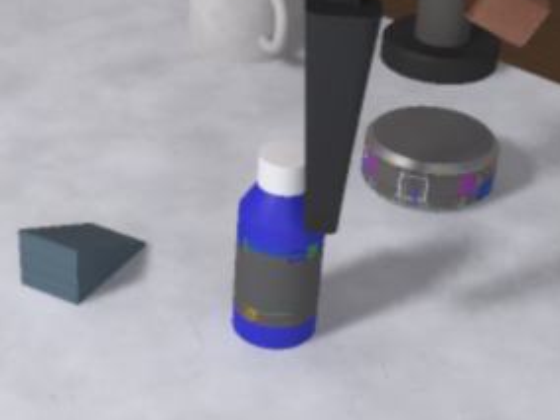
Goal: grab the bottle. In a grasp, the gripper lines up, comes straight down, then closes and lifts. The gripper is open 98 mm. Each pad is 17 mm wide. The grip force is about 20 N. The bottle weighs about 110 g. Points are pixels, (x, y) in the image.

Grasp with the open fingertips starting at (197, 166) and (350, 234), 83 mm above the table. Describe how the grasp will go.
It's held firmly, and lifts cleanly.
